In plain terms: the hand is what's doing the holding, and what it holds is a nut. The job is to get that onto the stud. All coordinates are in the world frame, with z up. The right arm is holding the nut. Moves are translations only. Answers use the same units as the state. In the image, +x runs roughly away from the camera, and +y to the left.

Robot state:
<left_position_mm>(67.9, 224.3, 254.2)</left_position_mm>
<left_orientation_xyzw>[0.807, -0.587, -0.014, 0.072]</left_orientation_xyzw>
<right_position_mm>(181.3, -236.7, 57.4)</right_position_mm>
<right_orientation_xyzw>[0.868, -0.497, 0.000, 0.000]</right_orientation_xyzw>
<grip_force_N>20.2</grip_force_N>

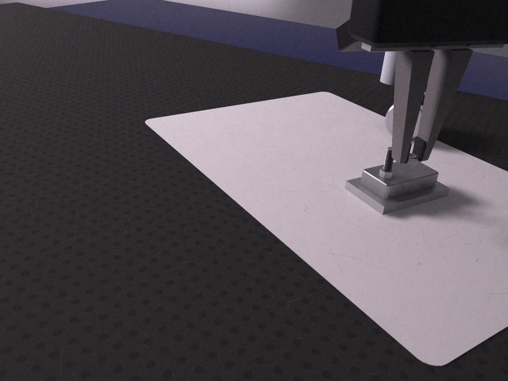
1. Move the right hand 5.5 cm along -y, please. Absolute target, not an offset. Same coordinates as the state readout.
(181.3, -291.7, 57.4)
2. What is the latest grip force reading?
20.2 N
